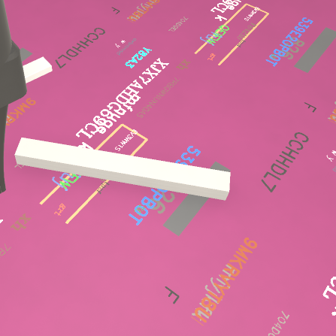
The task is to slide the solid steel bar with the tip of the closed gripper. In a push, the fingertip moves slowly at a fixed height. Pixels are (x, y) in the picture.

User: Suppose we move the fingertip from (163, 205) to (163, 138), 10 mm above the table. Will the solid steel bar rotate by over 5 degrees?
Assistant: Yes
